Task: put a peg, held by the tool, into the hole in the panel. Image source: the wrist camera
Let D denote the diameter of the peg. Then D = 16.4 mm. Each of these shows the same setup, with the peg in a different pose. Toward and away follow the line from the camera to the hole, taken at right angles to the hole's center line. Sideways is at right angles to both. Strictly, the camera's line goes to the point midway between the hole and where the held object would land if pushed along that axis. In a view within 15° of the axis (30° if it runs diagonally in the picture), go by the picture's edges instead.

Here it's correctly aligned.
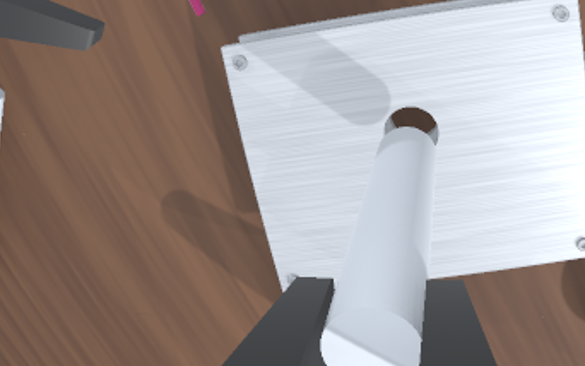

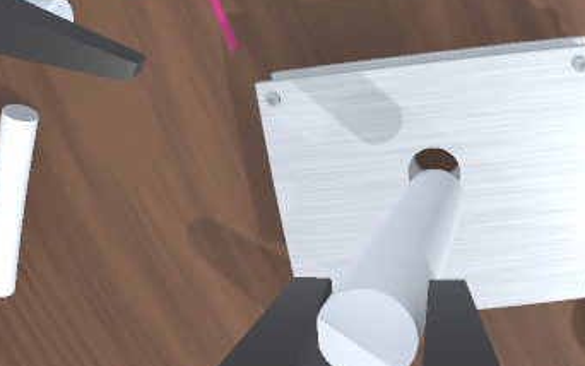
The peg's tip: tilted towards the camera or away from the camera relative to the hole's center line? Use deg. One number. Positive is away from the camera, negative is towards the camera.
+6
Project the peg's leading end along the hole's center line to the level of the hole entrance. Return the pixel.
[439, 168]
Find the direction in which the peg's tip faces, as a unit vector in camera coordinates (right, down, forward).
[0.09, -0.12, 0.99]

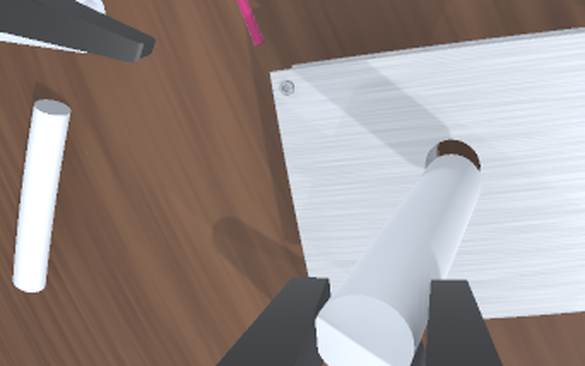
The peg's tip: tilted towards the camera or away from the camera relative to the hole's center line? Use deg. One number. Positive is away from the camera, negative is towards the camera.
0
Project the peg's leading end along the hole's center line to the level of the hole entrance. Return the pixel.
[459, 169]
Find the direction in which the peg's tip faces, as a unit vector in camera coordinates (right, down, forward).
[0.15, -0.18, 0.97]

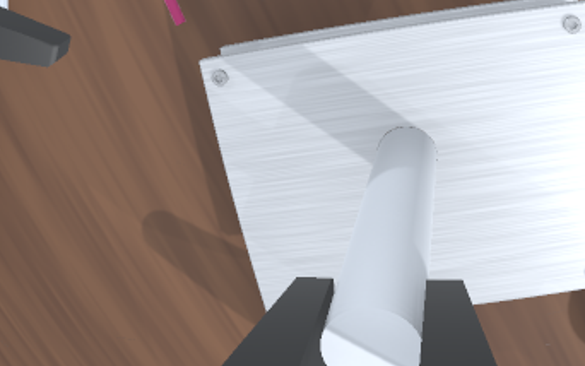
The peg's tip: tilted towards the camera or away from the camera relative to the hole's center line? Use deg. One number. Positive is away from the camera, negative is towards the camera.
0
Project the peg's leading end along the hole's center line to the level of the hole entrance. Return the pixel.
[407, 154]
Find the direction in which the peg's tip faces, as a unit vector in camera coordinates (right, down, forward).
[0.00, -0.28, 0.96]

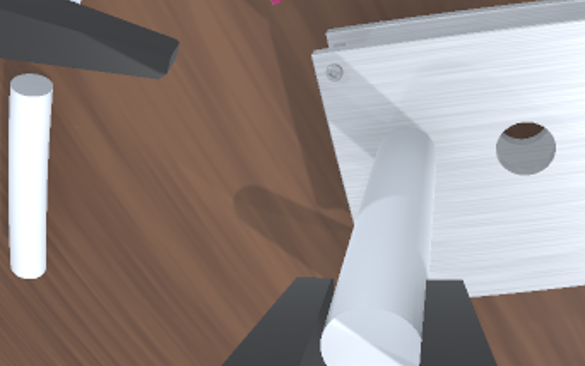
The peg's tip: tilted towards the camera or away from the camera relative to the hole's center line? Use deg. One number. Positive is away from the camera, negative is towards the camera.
+9
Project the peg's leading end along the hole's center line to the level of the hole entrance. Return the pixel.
[407, 151]
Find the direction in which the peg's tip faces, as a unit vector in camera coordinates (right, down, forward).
[0.00, -0.28, 0.96]

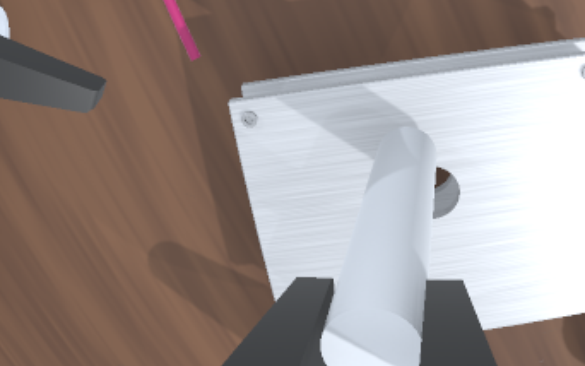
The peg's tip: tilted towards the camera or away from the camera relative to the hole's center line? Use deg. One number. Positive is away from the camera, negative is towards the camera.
+1
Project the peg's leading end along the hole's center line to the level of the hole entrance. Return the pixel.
[406, 148]
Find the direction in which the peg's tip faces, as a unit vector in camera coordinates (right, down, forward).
[0.00, -0.28, 0.96]

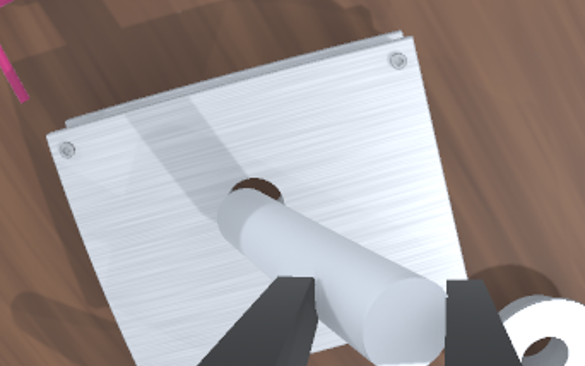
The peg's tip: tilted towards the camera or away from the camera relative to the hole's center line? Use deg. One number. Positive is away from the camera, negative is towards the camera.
+11
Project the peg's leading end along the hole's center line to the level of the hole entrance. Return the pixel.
[247, 209]
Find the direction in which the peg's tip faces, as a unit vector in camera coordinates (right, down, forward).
[-0.55, -0.06, 0.83]

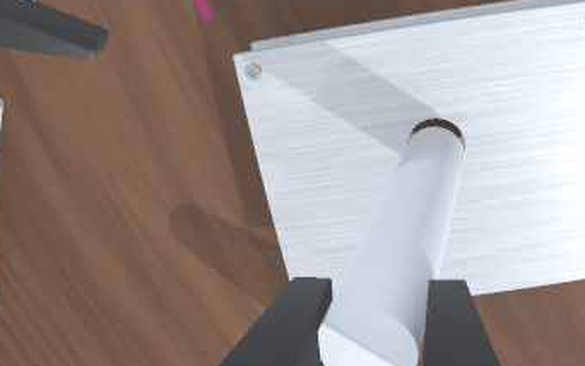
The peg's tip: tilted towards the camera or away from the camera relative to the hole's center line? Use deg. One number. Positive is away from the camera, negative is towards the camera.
-1
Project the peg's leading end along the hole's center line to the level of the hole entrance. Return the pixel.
[436, 145]
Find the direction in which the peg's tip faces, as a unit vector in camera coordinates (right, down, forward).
[0.10, -0.28, 0.95]
